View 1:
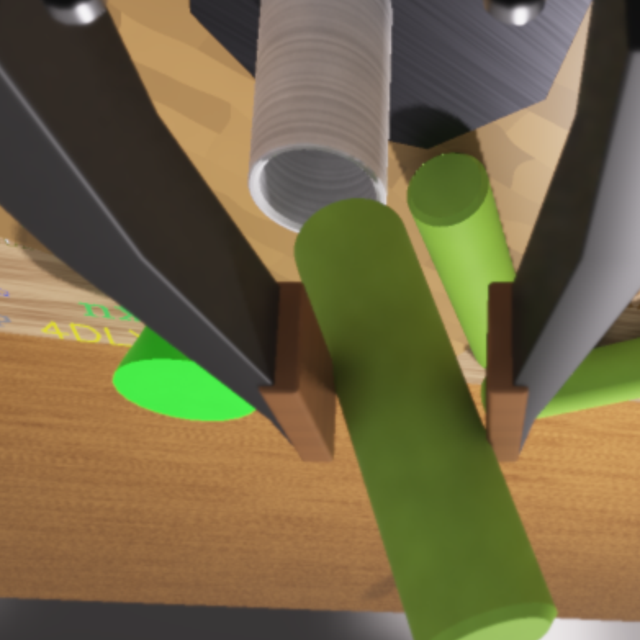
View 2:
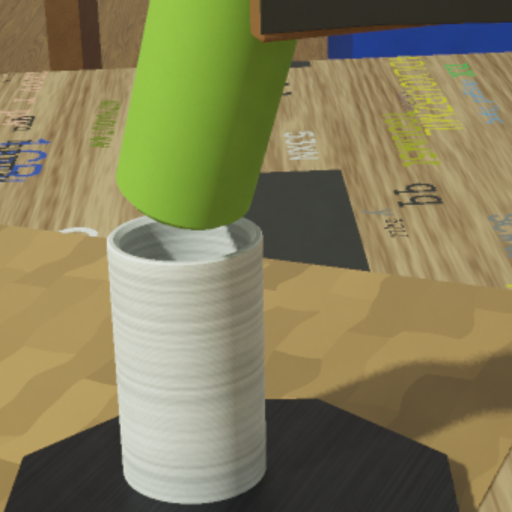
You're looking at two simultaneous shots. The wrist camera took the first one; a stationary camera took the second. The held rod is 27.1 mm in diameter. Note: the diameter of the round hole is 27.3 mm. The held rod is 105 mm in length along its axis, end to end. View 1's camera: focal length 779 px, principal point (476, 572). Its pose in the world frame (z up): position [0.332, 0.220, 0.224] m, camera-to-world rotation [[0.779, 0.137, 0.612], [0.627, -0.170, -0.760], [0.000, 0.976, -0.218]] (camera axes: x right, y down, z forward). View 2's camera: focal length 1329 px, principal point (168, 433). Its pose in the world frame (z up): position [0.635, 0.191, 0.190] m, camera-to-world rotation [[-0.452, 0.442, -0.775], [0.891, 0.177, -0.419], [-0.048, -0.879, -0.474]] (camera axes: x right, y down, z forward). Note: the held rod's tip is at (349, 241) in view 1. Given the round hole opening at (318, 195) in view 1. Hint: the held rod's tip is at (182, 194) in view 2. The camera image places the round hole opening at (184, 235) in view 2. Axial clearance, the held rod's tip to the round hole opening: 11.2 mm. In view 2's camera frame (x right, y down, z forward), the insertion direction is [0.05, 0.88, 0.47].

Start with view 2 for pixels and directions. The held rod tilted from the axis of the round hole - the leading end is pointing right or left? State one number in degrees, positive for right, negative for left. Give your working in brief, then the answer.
Leading end at (182, 194)
30 mm back along its center line: (215, 57)
If it were straight, that would be at (175, 38)
The difference has a component of 38.4 px right
At about 5.46 px/mm, that's 38.4 / 5.46 = 7.0 mm
Its rear end leans asin(7.0 / 30) = 13° that way, so its leading end points left
Answer: -13

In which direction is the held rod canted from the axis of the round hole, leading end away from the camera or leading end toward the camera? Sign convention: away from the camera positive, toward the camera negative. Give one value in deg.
+16

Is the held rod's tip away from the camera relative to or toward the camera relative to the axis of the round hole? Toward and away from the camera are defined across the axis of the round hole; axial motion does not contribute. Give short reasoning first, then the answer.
View 2: leading end at (182, 194), round hole at (184, 235)
View 1: leading end at (349, 241), round hole at (318, 195)
Let g be the gap along the axis, d the offset away from view 2's camera, and s the offset to the right in view 2
s ≈ -0.1 mm
In view 2 it looks 7.9 mm out along the axis: 0.94 g + 0.34 d = 7.9
In view 1 it looks 7.7 mm across the axis (right is positive): -1.0 d - 0.03 s = 7.7
Solving: g = 11.2 mm, d = -7.7 mm
Answer: Toward
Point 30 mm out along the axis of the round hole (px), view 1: (312, 310)
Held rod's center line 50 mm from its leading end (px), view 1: (408, 410)
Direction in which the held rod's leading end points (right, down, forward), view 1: [-0.31, -0.87, 0.37]
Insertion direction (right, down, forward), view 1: [0.00, -0.98, 0.22]
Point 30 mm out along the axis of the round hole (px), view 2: (177, 89)
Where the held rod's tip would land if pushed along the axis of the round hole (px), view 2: (184, 248)
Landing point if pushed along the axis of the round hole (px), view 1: (351, 200)

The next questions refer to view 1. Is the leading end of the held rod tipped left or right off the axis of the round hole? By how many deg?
Left, 16°
